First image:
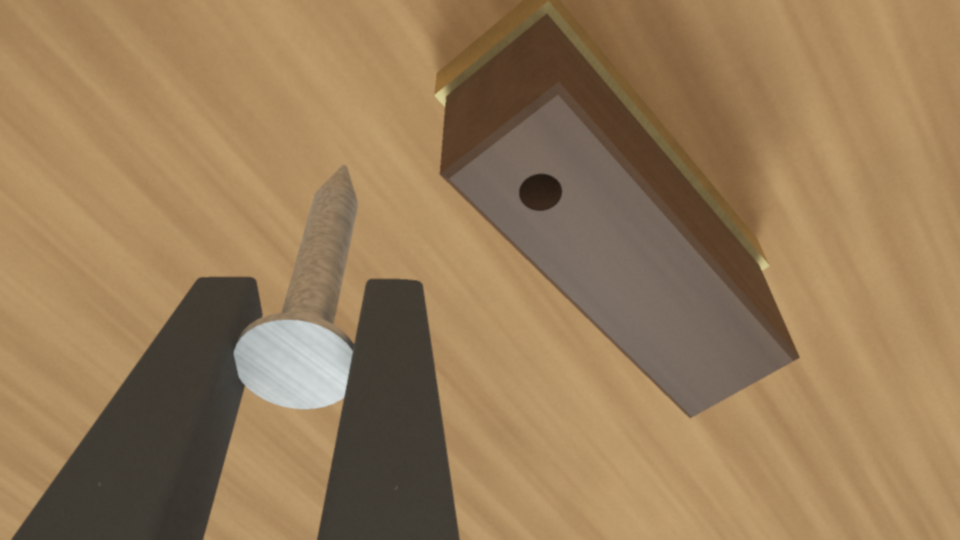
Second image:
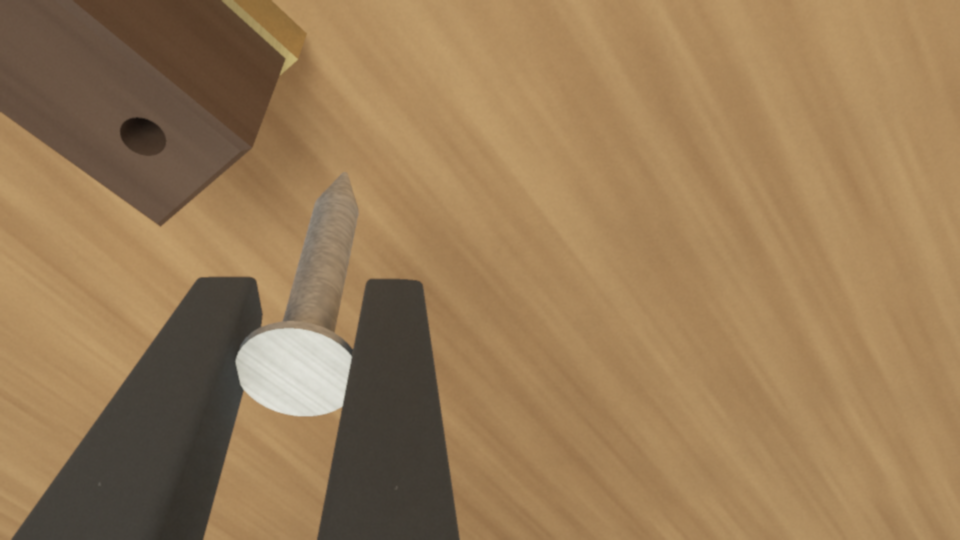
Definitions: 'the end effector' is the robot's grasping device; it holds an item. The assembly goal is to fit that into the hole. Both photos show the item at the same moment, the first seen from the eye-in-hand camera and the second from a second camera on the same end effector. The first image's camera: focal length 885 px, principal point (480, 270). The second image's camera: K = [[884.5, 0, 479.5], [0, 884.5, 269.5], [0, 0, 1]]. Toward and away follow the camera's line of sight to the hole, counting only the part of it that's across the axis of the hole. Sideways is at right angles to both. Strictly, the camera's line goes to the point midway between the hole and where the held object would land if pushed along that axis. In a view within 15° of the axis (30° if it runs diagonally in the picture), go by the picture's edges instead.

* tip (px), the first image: (344, 167)
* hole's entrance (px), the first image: (540, 192)
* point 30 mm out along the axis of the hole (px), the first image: (556, 345)
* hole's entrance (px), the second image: (143, 136)
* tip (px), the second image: (344, 174)
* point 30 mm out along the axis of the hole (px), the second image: (50, 303)
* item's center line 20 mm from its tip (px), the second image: (321, 274)
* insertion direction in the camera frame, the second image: [0.01, -0.66, 0.76]
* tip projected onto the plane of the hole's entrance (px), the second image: (346, 168)
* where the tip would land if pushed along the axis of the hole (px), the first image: (345, 161)

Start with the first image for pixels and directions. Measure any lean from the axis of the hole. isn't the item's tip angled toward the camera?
yes

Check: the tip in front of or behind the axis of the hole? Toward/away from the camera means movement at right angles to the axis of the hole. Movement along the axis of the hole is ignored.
in front
